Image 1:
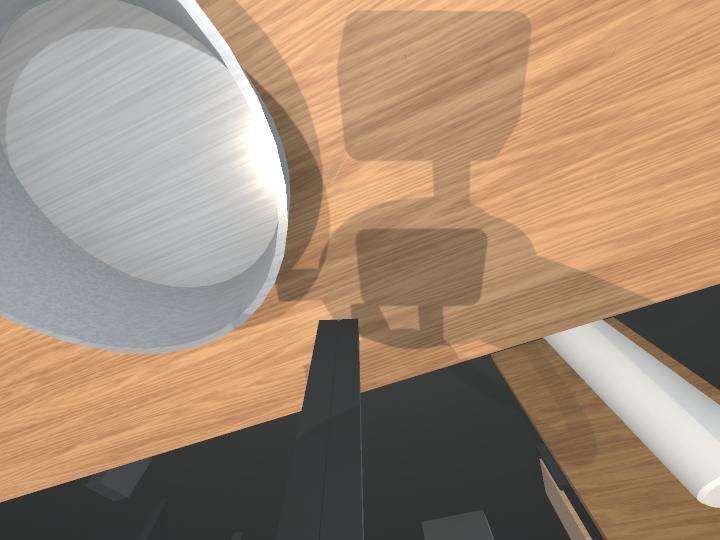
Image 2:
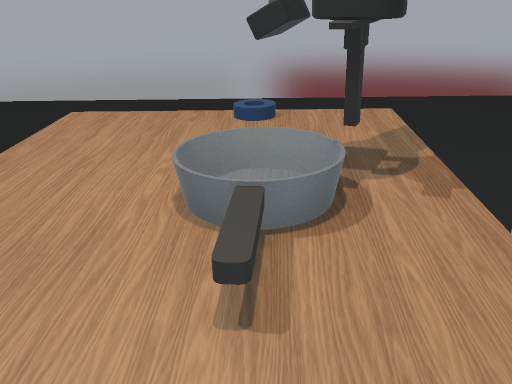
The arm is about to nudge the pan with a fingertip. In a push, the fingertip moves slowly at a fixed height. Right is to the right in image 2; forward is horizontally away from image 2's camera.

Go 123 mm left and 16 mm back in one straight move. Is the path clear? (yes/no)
yes
